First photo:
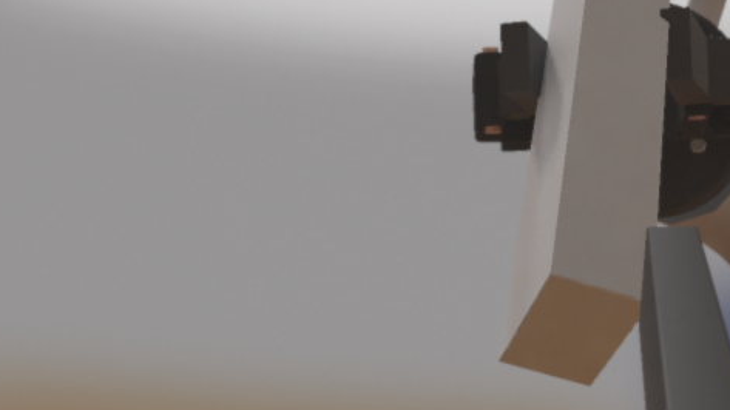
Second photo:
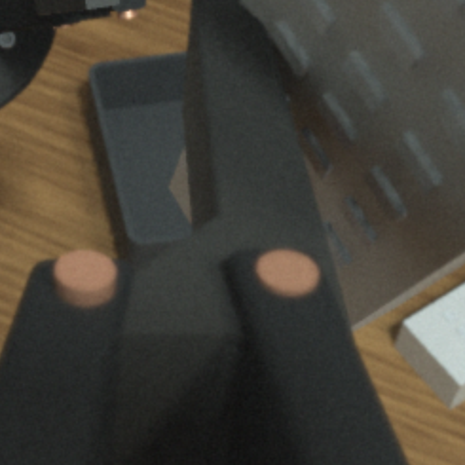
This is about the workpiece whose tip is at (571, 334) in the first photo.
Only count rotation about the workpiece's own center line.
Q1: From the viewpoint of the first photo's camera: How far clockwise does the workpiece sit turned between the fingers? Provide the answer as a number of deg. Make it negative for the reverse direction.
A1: 29
